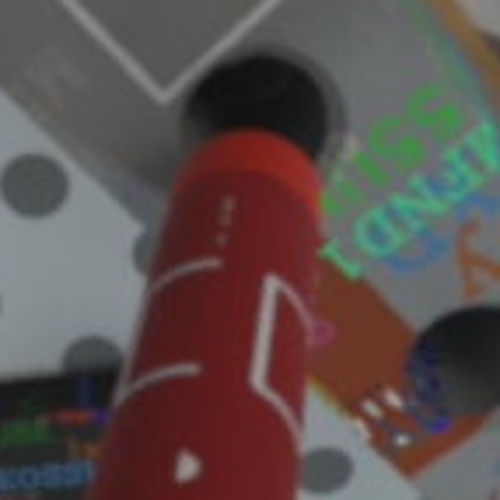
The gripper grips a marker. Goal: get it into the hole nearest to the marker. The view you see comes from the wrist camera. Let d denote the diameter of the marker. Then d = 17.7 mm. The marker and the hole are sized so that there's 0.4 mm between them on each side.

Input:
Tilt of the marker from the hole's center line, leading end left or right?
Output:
right
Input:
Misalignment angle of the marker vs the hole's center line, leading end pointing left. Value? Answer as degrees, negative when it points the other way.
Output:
-9
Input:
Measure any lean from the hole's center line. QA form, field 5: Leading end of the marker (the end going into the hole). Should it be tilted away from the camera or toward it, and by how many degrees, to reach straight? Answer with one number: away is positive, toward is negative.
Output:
-3°
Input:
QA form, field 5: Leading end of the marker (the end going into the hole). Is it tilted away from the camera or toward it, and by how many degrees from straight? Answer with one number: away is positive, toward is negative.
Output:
3°
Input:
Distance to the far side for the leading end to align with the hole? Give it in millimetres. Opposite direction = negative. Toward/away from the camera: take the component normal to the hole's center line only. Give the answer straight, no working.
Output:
-4
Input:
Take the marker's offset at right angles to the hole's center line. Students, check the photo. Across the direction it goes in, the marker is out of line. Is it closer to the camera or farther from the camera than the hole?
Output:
Farther
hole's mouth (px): (254, 135)
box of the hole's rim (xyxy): [179, 61, 330, 204]
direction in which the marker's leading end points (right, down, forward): [0.17, -0.62, 0.77]
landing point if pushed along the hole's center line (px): (241, 166)
